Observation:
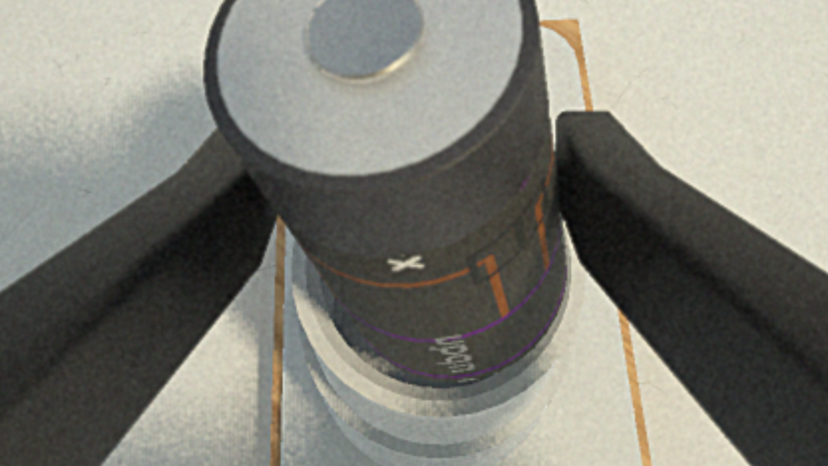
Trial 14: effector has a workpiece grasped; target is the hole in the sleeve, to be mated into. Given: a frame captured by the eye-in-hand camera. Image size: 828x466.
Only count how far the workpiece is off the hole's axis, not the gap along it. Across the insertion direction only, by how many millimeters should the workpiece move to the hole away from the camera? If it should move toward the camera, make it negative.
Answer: +1.7 mm
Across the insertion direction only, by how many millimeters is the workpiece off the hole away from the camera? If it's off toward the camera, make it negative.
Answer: -1.7 mm
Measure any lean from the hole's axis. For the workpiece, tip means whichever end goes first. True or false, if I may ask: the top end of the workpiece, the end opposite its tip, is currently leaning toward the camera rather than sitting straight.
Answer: False
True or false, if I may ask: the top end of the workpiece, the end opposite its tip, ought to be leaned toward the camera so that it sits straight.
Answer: True
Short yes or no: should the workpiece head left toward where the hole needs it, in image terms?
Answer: Yes
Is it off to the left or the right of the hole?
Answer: right
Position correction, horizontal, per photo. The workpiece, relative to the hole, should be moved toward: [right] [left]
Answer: Left
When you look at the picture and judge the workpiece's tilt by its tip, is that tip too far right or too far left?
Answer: The tip is too far right.
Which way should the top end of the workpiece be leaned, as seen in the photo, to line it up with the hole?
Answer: Right
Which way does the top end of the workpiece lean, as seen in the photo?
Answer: Left
